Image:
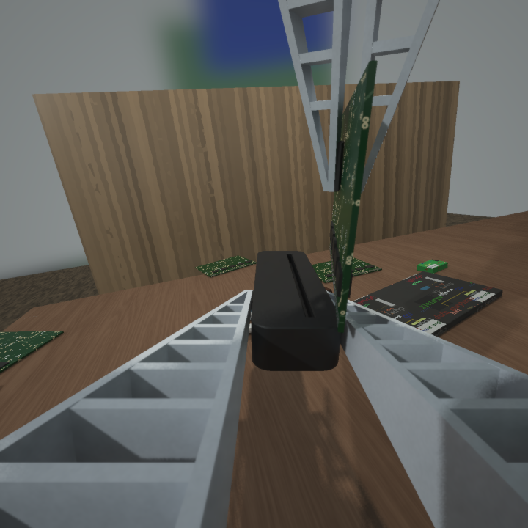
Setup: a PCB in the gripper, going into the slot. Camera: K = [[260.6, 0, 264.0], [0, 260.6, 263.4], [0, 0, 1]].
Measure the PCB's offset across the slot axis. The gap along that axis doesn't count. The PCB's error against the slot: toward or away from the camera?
Toward
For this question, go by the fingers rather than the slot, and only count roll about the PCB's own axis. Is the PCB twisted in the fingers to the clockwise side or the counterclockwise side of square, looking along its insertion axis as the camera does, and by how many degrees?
the counterclockwise side, 14 degrees
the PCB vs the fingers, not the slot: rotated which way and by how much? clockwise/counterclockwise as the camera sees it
counterclockwise, 14°
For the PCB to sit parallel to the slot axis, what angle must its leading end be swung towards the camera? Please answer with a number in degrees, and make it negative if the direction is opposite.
4
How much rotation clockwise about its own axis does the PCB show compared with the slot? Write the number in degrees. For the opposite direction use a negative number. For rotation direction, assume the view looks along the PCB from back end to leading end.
11
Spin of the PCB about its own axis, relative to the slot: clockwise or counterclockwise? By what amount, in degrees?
11 degrees clockwise
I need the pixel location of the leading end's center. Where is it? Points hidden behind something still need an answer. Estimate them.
x=334, y=276
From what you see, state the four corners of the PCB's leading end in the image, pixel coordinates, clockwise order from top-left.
x=329, y=248, x=332, y=249, x=343, y=329, x=337, y=329
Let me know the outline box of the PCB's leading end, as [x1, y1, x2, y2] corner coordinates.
[329, 248, 343, 329]
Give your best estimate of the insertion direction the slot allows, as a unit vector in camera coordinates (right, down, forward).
[0.00, 0.95, 0.30]
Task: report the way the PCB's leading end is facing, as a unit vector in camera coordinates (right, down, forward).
[0.01, 0.93, 0.37]
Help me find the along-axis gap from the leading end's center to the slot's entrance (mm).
4.0
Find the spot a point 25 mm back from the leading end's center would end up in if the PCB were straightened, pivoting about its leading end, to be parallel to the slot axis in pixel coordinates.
x=339, y=217
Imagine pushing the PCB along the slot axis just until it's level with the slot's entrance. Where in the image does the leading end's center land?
x=333, y=285
